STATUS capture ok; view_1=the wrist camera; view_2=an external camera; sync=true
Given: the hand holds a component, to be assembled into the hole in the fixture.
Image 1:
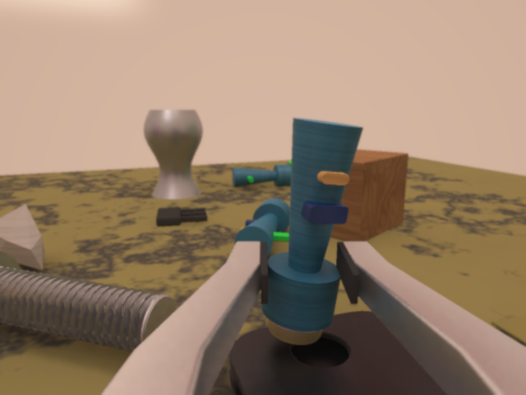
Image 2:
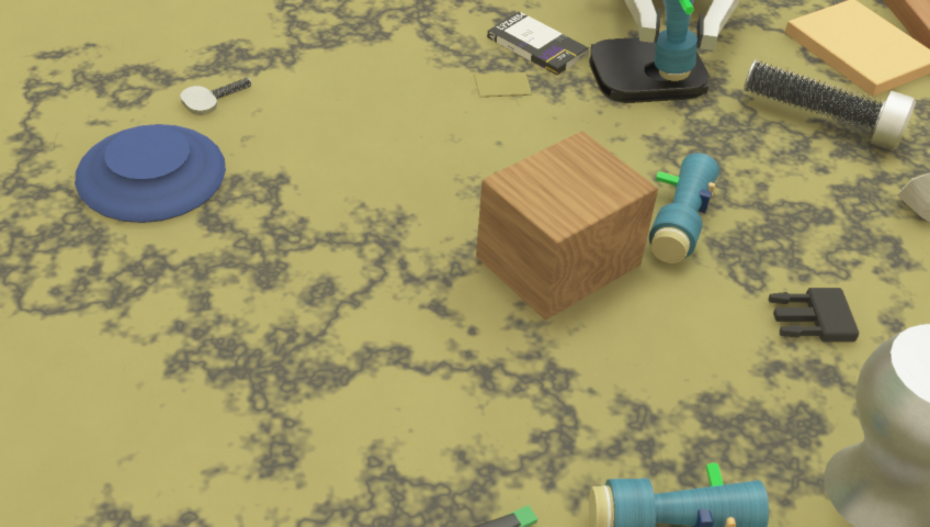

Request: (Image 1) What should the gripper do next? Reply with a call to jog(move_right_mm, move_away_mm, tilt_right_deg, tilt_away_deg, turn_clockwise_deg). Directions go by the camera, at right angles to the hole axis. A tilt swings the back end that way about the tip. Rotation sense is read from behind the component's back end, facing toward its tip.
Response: jog(8.6, -3.9, -7, 0, 0)
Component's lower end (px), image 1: [294, 329]
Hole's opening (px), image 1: [319, 348]
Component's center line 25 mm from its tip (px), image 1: [305, 259]
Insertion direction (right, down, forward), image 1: [0.00, 0.97, 0.22]
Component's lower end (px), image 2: [674, 72]
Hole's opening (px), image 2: [660, 71]
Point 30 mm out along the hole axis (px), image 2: [669, 27]
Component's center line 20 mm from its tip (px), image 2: [676, 43]
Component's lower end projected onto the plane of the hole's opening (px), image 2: [673, 77]
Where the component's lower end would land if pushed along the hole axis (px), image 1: [293, 339]

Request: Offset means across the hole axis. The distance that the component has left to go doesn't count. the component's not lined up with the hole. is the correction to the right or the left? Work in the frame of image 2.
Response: to the left

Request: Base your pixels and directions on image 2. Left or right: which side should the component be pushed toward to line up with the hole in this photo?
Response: left
